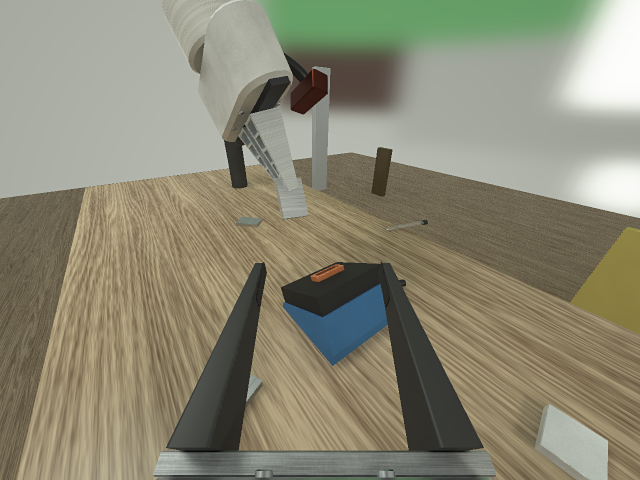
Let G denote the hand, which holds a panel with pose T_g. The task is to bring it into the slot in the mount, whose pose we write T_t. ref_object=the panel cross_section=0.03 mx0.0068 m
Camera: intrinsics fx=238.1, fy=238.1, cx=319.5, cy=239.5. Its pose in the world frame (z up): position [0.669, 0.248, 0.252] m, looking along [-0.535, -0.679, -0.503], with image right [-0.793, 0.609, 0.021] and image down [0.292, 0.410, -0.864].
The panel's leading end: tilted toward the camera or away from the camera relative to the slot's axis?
toward
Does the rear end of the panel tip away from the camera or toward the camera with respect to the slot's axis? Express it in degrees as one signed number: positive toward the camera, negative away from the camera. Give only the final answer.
-7
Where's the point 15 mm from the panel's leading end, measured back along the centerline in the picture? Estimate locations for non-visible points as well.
[292, 204]
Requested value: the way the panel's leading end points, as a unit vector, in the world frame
[0.14, 0.53, -0.83]
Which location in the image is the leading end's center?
[295, 217]
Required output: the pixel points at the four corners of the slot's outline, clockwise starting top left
[314, 275], [335, 265], [339, 265], [318, 275]
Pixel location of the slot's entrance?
[327, 270]
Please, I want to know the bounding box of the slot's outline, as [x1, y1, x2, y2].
[314, 265, 339, 275]
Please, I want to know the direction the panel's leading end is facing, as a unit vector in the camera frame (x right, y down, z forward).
[0.20, 0.98, -0.02]
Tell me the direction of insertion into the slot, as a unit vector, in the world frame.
[0.00, 0.48, -0.88]
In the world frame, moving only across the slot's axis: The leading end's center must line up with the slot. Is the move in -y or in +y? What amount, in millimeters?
Can't tell exactly from this view: somewhere between 6 mm -y and 4 mm +y. I'd look again from closer, or from another side.
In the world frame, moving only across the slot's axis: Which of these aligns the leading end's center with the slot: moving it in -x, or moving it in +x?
-x
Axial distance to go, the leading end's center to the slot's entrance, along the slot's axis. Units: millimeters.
70 mm
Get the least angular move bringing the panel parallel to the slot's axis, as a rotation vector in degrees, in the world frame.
[-4, 7, 4]
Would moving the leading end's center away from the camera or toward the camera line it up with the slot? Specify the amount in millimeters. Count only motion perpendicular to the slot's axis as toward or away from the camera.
Can't tell exactly from this view: probably between 6 mm toward and 14 mm away. A closer look or another angle would help.
